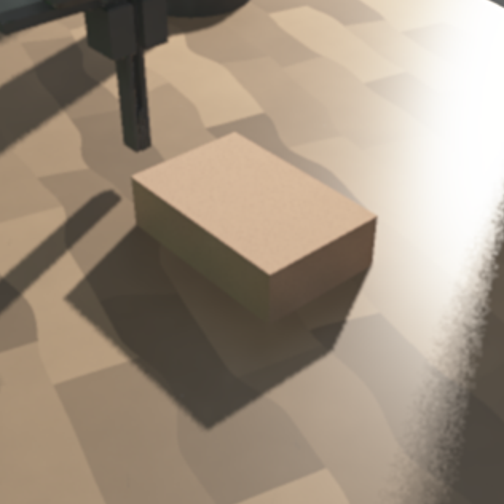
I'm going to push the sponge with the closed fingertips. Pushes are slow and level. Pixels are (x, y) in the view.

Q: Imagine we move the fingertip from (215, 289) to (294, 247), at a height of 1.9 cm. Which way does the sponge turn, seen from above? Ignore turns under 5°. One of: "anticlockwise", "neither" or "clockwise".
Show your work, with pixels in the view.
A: In the view, it goes mostly right.
The center of mass is at (250, 220). Projected to the push's height, it's at (250, 211).
The push's line passes below the center of mass.
Pushing right, below the center of mass, turns it counterclockwise.
Answer: anticlockwise
